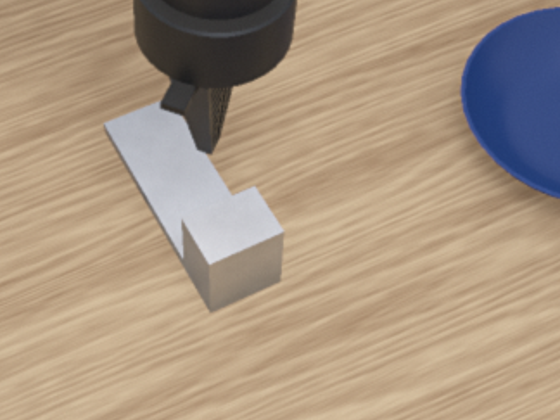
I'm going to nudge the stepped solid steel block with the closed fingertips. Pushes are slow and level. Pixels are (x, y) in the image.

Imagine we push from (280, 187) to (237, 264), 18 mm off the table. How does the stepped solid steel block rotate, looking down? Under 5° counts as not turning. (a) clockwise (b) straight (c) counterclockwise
a
